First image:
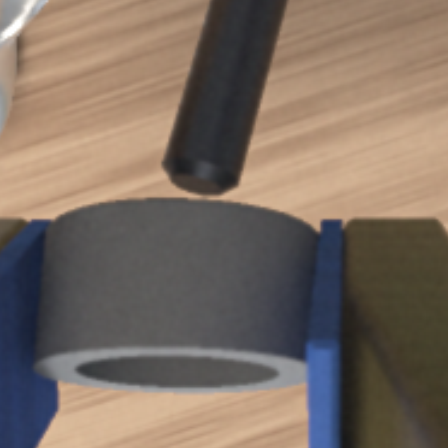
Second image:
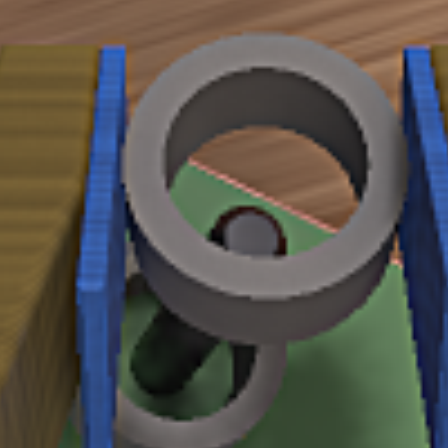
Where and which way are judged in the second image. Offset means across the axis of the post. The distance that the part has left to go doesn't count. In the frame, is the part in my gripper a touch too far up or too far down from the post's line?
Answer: up
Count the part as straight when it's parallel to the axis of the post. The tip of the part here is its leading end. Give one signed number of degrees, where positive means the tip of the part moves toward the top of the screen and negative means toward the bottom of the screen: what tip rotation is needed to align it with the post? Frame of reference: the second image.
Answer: 3
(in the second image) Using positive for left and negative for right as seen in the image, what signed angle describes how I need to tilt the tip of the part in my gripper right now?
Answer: 12°
